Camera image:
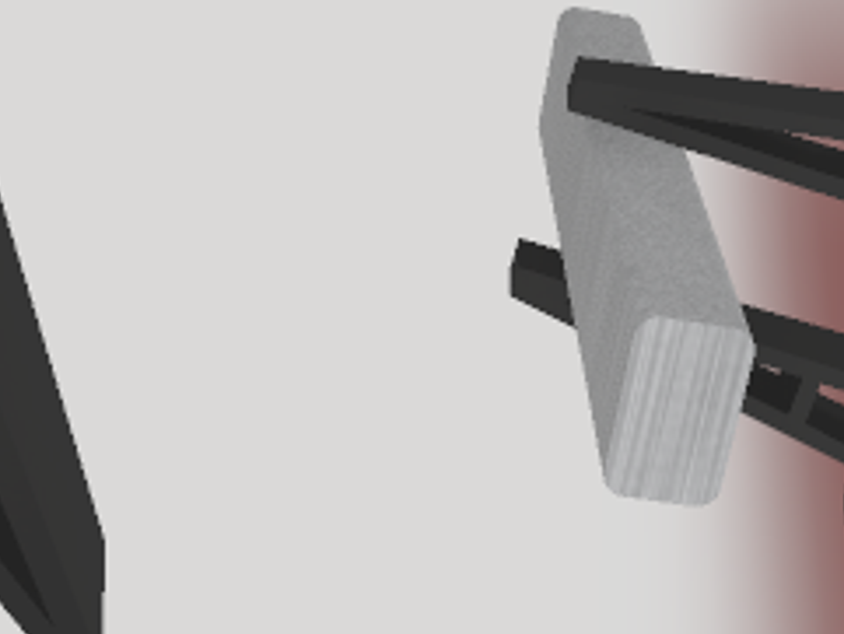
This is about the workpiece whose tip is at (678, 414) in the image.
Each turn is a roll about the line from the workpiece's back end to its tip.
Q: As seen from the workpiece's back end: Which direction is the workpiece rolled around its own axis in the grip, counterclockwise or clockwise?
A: Clockwise
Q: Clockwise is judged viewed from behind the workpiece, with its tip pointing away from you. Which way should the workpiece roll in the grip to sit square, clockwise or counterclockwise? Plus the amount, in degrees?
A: 7° counterclockwise
